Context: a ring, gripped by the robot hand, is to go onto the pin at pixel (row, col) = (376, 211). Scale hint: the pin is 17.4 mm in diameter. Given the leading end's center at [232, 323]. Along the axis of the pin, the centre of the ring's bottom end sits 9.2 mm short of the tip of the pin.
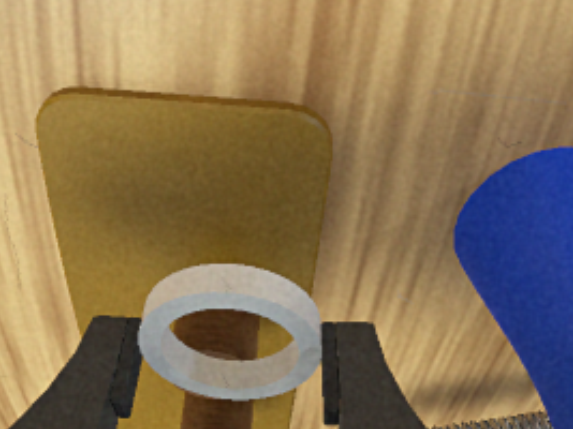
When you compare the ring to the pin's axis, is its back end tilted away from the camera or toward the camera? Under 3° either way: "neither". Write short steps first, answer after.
If it were straight, the ring would be seen about 52° from end-on
It's seen about 51° from end-on
Its back end leans 52 - 51 = 1° toward the camera, so its leading end points away from the camera
So: neither

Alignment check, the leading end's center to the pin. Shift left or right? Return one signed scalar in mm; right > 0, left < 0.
-2.5

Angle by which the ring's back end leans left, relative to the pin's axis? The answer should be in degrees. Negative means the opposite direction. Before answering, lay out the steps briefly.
Leading end at [232, 323]
10 mm back along its center line: [226, 378]
If it were straight, that would be at [226, 378]
The difference has a component of 0.1 px left
At about 7.38 px/mm, that's 0.1 / 7.38 = 0.0 mm
Its back end leans asin(0.0 / 10) = 0° that way
So: 0

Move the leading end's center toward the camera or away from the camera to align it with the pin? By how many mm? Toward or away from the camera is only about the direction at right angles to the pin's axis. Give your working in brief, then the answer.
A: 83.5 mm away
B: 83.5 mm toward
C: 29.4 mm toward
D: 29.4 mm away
Leading end at [232, 323], pin at [211, 376]
Gap along the axis ≈ 9.2 mm
Pushed straight on, it lands at [236, 278]
Its miss has a component of 99.8 px toward the camera
Scale that way ≈ 3.39 px/mm
Offset = 99.8 / 3.39 = 29.4 mm
So: D
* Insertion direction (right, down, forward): [0.00, -0.51, 0.86]
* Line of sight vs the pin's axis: 57°
